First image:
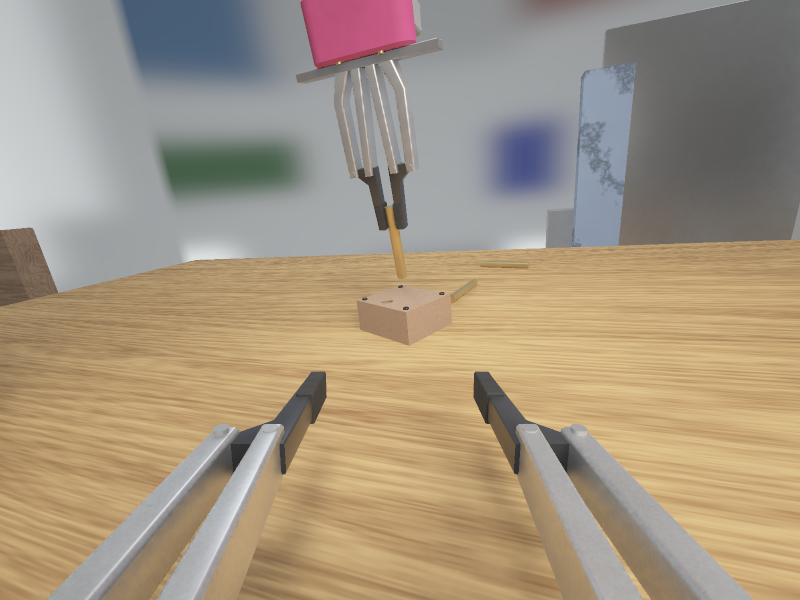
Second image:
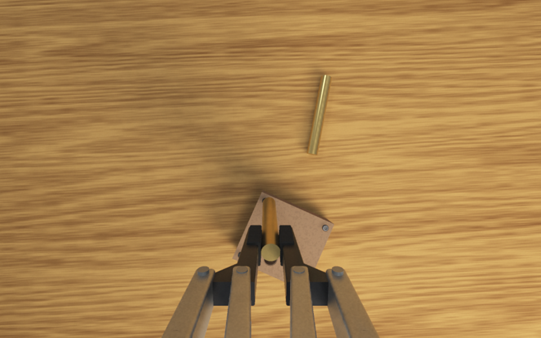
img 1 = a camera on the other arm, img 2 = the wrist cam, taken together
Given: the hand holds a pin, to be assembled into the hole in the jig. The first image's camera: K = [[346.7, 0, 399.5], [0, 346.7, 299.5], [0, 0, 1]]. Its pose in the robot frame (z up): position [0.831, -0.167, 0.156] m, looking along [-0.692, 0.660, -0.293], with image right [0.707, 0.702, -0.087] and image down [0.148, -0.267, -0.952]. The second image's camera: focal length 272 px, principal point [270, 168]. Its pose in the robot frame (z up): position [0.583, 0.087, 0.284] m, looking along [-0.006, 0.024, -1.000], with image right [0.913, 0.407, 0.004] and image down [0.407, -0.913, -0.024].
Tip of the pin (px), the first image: [402, 276]
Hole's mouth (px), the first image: [386, 301]
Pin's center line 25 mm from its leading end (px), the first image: [398, 253]
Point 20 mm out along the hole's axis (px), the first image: [384, 279]
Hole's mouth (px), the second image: [270, 258]
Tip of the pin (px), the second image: [269, 203]
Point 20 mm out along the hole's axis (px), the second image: [270, 267]
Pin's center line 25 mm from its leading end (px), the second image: [269, 216]
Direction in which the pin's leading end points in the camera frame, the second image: [-0.02, -0.23, 0.97]
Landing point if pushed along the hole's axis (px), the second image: [269, 201]
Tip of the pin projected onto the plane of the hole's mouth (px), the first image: [403, 287]
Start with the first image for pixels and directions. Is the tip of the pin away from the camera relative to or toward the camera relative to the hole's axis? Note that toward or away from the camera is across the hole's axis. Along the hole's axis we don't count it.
Away
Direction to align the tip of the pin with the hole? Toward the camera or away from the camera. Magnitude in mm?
Toward, 41.8 mm
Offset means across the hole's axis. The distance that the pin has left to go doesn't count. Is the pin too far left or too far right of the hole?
right
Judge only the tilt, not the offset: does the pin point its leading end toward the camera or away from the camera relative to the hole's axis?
Away
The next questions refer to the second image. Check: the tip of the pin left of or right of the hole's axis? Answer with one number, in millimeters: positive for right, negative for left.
-1.0
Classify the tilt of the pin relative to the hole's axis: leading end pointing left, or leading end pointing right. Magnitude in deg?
Left, 1°
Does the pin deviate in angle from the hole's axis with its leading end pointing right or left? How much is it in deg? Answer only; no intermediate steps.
Left, 1°
